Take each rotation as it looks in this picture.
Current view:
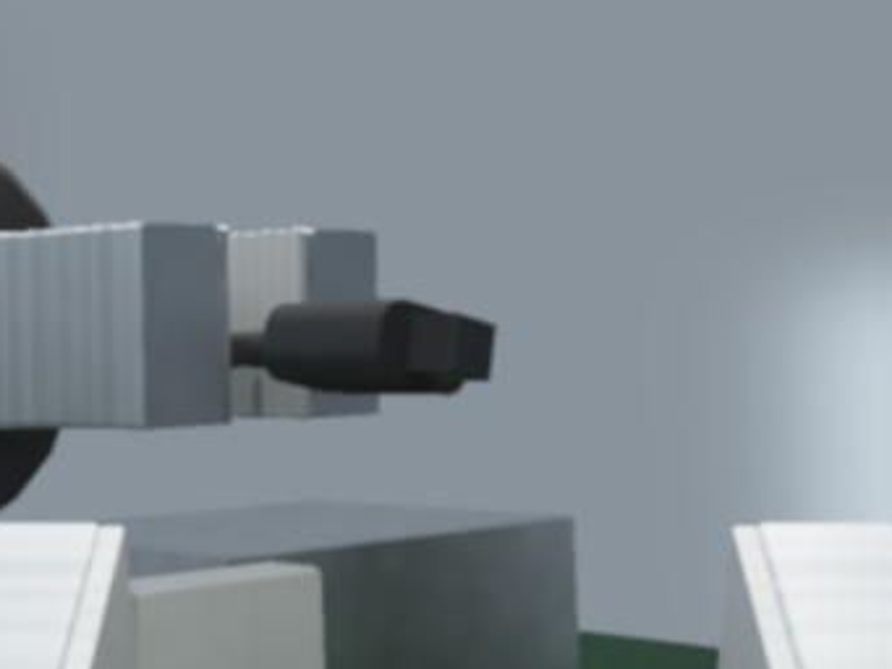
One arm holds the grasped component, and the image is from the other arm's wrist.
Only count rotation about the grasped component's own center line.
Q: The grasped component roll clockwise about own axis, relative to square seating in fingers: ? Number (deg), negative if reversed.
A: 12.0
